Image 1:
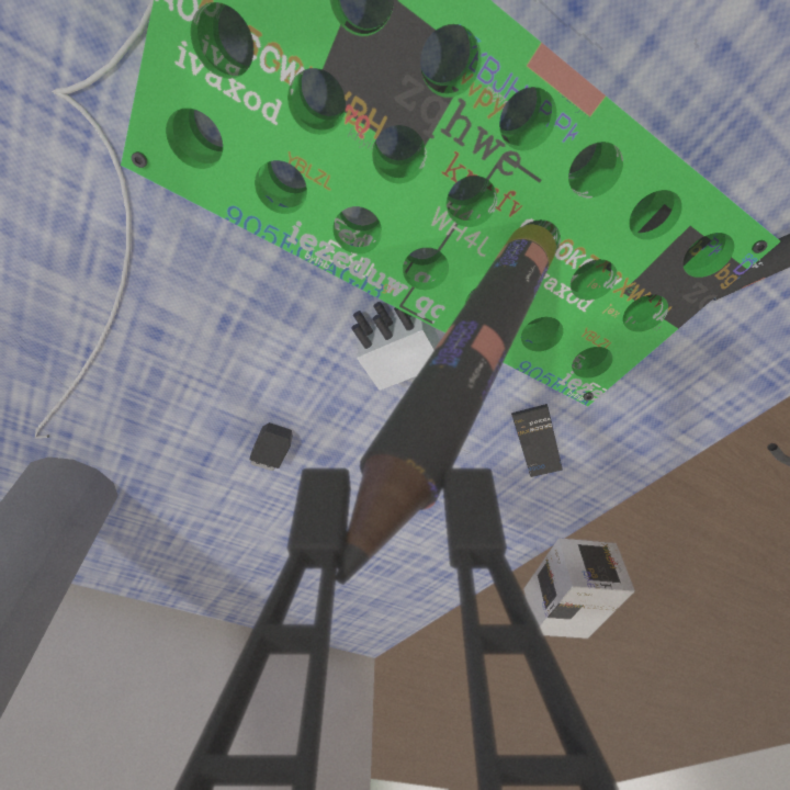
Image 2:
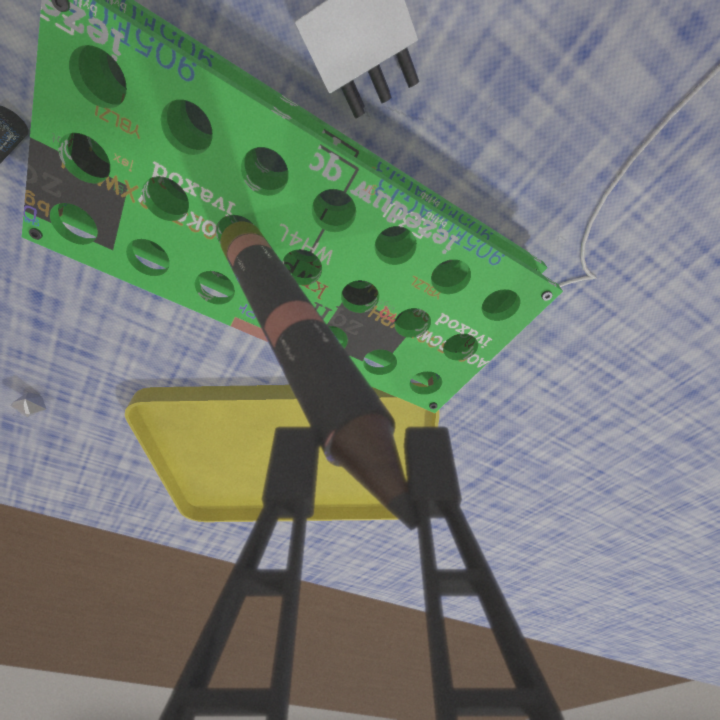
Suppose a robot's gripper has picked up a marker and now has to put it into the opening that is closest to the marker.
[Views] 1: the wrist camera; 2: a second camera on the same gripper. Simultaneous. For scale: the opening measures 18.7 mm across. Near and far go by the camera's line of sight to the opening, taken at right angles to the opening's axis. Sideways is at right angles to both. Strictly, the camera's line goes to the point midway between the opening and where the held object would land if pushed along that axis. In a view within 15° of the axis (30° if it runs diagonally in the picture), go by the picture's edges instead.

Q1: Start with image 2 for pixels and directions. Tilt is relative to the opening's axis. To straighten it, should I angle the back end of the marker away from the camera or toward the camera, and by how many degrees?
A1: Away from the camera, 15.6 degrees
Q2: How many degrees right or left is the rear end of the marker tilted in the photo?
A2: 20.1° right.
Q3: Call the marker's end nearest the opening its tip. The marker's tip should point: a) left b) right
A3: b
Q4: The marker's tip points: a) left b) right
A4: a
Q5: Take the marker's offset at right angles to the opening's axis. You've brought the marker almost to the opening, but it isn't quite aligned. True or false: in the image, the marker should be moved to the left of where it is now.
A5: True
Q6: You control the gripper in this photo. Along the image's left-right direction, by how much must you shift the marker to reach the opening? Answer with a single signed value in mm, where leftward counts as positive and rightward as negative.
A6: +2.6 mm
